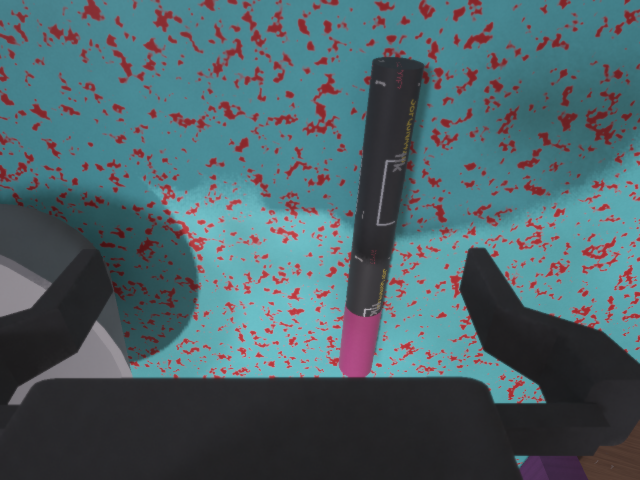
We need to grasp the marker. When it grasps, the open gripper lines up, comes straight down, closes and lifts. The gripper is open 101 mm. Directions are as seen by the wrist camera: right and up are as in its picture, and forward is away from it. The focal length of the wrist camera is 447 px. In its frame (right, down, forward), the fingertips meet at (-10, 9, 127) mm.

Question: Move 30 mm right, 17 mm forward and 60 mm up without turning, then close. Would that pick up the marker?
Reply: Yes.
